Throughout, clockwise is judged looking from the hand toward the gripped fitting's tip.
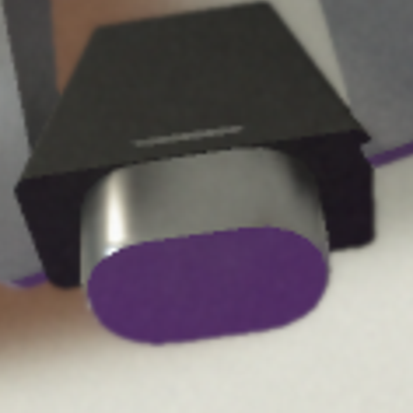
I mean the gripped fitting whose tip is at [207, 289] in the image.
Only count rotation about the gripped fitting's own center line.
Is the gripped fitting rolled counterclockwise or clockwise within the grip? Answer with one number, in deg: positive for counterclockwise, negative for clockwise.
19

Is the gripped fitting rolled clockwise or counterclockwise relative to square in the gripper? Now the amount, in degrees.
counterclockwise, 19°

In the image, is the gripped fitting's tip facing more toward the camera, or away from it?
toward
